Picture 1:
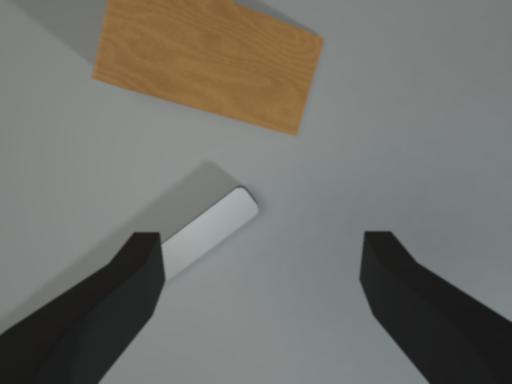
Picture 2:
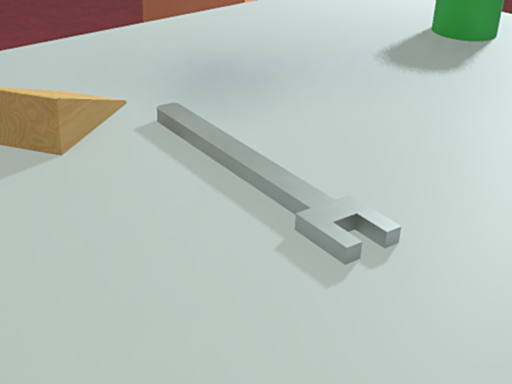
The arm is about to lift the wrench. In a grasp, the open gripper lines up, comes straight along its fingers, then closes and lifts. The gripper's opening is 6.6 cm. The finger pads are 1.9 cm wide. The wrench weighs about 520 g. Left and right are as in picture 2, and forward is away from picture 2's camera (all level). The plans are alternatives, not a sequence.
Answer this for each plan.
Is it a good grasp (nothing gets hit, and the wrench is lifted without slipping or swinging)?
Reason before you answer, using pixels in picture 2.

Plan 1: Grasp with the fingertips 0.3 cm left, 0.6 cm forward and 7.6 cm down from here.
Open fingertips: [160, 74] and [170, 48]
Their height above the table: 4.4 cm
Way in: clear.
Between the pads: nothing. They close 3.1 cm short of it.
Answer: No

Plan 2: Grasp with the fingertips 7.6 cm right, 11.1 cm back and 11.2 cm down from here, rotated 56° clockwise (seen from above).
Open fingertips: [221, 180] and [300, 160]
Their height above the table: 0.8 cm
Way in: clear.
The fingers overlap it by 0.7 cm from their tips.
Width at the pads: 2.0 cm
Once gripped, the pads press on it head-on.
Weight: about 520 g
Center of mass: [262, 173]
The pads can hold that.
Answer: Yes

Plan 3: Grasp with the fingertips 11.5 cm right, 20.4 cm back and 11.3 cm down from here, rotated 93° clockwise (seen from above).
Open fingertips: [273, 241] and [386, 249]
Their height above the table: 0.7 cm
Way in: clear.
The fingers overlap it by 0.7 cm from their tips.
Width at the pads: 2.4 cm
Once gripped, the pads press on it about 10° from head-on.
Weight: about 520 g
Center of mass: [262, 173]
That's more twist than the pads can resist.
Answer: No

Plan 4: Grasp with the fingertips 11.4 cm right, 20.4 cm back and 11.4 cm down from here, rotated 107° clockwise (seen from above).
Open fingertips: [274, 235] and [384, 257]
Their height above the table: 0.6 cm
Way in: clear.
The fingers overlap it by 0.7 cm from their tips.
Width at the pads: 2.8 cm
Once gripped, the pads press on it about 20° from head-on.
Weight: about 520 g
Center of mass: [262, 173]
That's more twist than the pads can resist.
Answer: No

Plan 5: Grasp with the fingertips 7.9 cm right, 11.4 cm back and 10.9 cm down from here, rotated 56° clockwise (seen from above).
Open fingertips: [226, 179] and [305, 158]
Their height above the table: 1.0 cm
Way in: clear.
The fingers overlap it by 0.4 cm from their tips.
Width at the pads: 2.0 cm
Once gripped, the pads press on it about 5° from head-on.
Weight: about 520 g
Center of mass: [262, 173]
The pads can hold that.
Answer: Yes

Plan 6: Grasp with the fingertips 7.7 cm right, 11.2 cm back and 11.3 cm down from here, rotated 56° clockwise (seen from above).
Open fingertips: [223, 183] and [302, 162]
Their height above the table: 0.6 cm
Way in: clear.
The fingers overlap it by 0.8 cm from their tips.
Width at the pads: 2.0 cm
Once gripped, the pads press on it head-on.
Weight: about 520 g
Center of mass: [262, 173]
The pads can hold that.
Answer: Yes
